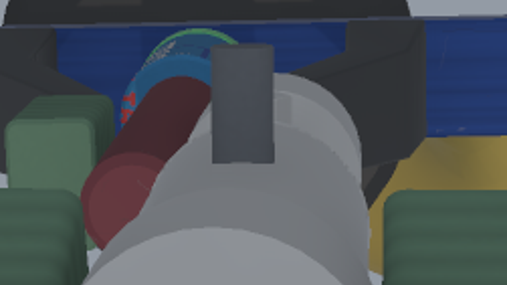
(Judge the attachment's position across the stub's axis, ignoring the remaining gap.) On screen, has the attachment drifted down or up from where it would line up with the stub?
Up
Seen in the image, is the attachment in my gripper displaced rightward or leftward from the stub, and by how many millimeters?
Rightward, 15.7 mm
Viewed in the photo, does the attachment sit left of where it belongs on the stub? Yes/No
No
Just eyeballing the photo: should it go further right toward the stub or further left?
It should go further left.
